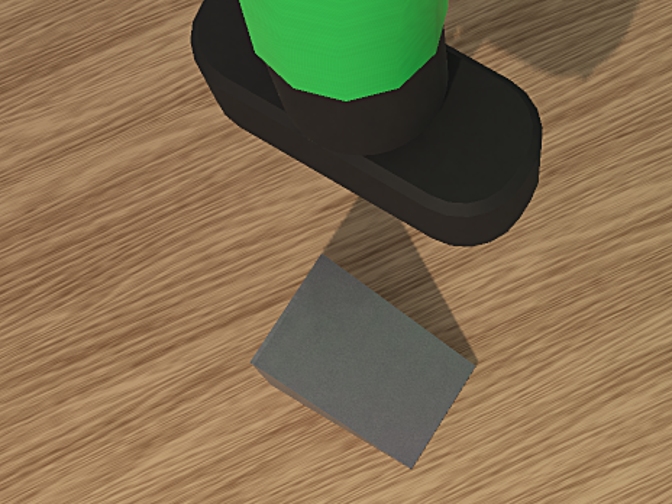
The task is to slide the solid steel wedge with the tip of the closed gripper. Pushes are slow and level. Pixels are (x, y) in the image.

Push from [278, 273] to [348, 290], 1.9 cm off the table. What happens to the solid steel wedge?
It slides, and turns clockwise by about 25° (seen from above).
